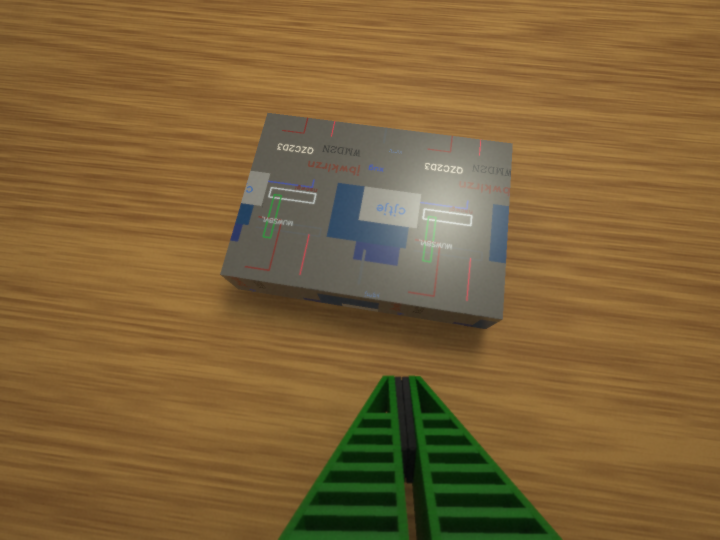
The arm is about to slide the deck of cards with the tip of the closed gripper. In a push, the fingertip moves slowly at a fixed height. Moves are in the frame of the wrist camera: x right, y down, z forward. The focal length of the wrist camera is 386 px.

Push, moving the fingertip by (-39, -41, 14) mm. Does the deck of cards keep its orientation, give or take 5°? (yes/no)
no
